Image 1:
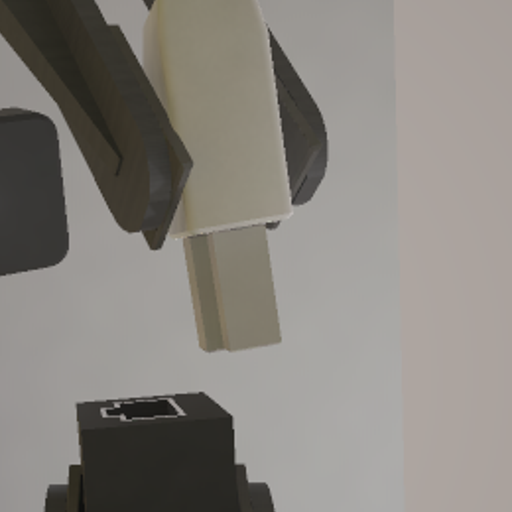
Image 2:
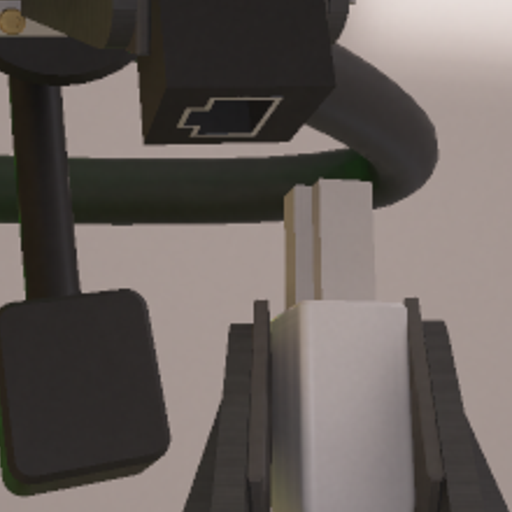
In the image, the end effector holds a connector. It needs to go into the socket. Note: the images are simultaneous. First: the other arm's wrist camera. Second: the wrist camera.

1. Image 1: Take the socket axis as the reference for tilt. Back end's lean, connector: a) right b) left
b

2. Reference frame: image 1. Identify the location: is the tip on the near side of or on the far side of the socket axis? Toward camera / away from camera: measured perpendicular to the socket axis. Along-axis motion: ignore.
near side

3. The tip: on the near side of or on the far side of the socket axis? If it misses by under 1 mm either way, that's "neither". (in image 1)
near side

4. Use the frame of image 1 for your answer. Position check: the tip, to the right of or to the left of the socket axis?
right

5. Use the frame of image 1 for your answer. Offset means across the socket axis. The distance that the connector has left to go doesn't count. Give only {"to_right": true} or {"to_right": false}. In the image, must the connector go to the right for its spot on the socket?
{"to_right": false}

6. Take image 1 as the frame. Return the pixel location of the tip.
(244, 344)

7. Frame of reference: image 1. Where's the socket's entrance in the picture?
(147, 409)

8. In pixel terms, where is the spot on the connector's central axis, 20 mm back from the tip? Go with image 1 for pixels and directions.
(221, 190)

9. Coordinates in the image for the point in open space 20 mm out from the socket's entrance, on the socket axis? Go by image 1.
(138, 262)

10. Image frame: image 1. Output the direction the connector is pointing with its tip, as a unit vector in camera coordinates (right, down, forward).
[0.17, 0.97, 0.15]

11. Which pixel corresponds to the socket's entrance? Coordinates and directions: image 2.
(234, 117)

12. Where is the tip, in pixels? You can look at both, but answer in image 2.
(331, 192)

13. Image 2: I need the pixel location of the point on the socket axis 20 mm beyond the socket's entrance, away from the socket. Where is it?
(250, 282)

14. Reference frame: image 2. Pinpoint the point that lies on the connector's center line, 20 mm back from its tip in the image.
(335, 353)

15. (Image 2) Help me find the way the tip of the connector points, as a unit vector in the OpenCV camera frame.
[-0.01, -0.96, 0.28]

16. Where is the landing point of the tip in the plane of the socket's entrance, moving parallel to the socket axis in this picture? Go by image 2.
(323, 128)

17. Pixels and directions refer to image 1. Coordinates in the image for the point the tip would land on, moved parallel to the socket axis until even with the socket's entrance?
(247, 407)

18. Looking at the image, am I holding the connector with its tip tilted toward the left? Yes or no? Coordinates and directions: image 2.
No

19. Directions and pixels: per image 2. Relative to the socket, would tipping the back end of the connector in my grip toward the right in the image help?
Yes

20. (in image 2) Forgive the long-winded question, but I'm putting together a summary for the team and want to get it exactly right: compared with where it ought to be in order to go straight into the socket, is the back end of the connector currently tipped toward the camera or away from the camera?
Toward

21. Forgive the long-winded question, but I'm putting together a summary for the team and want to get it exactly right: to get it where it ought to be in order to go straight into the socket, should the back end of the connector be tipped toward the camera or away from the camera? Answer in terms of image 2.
Away
